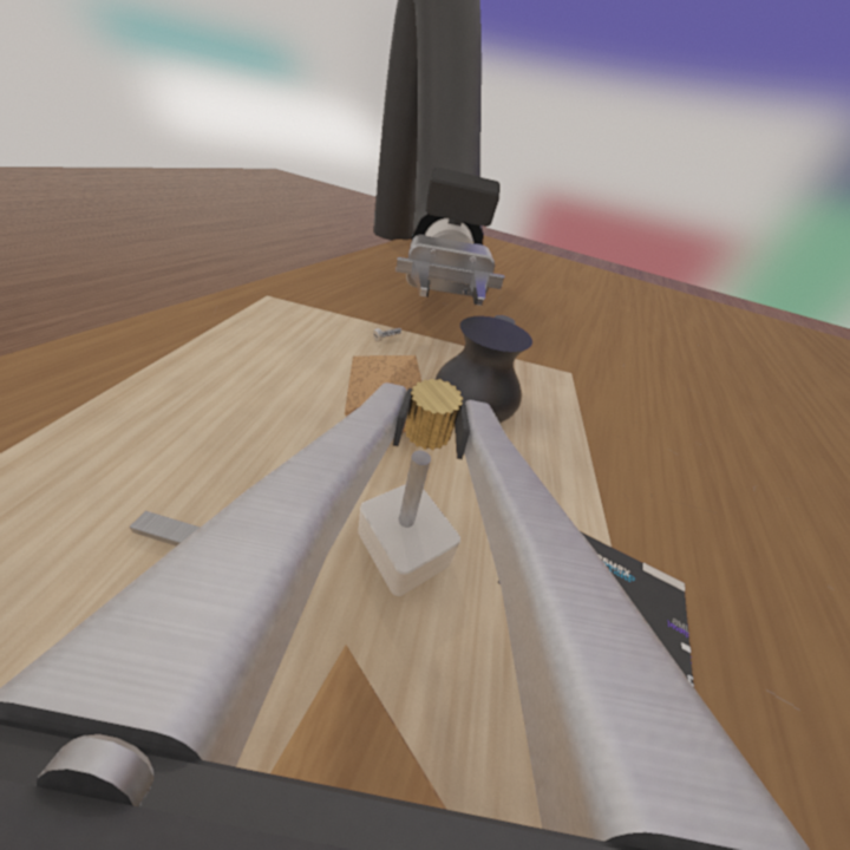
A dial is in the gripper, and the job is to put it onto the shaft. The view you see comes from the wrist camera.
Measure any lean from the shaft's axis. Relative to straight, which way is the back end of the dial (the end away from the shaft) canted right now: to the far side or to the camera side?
Camera side
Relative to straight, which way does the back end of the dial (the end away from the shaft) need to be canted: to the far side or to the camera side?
Far side
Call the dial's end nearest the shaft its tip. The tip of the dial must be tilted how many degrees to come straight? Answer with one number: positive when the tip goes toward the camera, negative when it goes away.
+5.5°
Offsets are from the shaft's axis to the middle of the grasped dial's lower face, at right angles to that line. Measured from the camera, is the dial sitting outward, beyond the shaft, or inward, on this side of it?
Outward
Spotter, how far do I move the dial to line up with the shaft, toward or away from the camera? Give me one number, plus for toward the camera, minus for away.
+4 mm
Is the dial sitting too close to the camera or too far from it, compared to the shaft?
Too far
